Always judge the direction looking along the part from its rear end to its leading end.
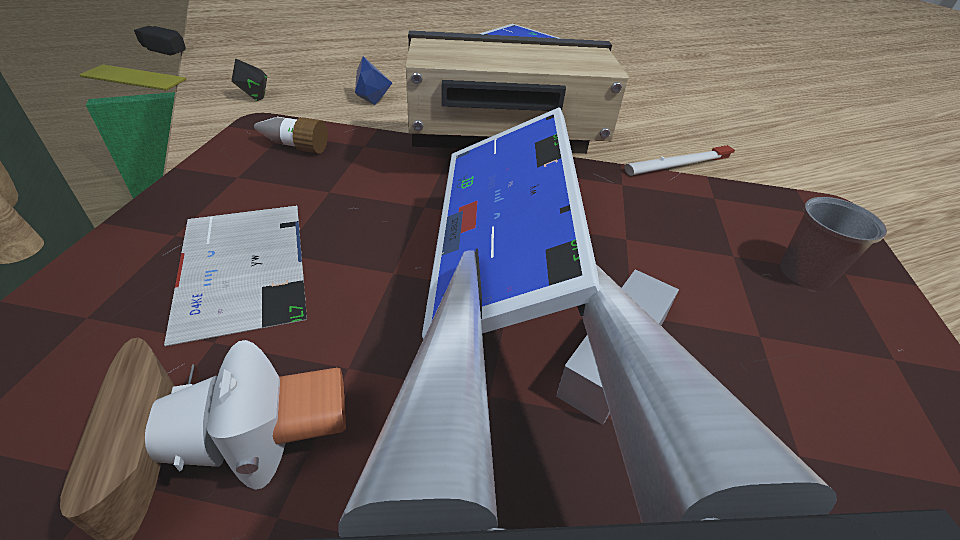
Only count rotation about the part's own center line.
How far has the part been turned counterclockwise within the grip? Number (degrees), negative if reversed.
27

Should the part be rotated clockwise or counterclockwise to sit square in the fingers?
clockwise
